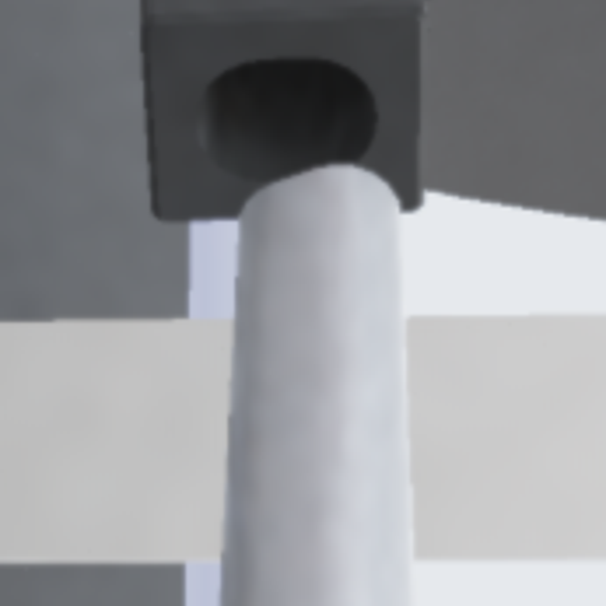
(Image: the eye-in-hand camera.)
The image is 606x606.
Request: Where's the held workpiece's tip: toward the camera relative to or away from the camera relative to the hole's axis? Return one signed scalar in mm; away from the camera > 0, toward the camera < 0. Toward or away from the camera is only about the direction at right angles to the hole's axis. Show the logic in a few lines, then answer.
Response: Tip at (318, 223), hole at (286, 120)
Gap along the axis ≈ 5.6 mm
Pushed straight in, it lands at (313, 160)
Its miss has a component of 42.1 px away from the camera
Scale that way ≈ 17.88 px/mm
Offset = 42.1 / 17.88 = 2.4 mm
Final answer: 2.4

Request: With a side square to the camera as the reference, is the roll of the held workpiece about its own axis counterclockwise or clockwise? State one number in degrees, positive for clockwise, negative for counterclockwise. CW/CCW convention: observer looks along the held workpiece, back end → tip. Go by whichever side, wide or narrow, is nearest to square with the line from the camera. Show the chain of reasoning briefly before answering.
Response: Across its tip, its midline runs from (243, 247) to (394, 198)
Square to the camera, that would run from (237, 222) to (400, 223)
So it's rolled about 22° counterclockwise
Final answer: -22

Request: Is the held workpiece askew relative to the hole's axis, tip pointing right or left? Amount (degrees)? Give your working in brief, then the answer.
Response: Tip at (318, 223)
20 mm back along its center line: (316, 517)
If it were straight, that would be at (342, 493)
The difference has a component of 27.4 px left
At about 25.05 px/mm, that's 27.4 / 25.05 = 1.1 mm
Its back end leans asin(1.1 / 20) = 3° that way, so its tip points right
Final answer: right, 3°

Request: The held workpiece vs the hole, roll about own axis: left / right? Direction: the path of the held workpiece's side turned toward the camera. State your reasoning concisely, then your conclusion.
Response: Across its tip, its midline runs from (243, 247) to (394, 198)
Matched to the hole, that would run from (237, 223) to (400, 222)
So it's rolled about 21° left
Final answer: left

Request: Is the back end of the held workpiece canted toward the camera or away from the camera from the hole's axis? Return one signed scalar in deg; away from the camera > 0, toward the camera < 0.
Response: 3

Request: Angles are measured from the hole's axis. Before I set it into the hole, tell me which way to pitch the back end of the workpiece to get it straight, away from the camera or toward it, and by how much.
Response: Toward the camera by 3°
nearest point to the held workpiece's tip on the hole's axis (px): (291, 182)
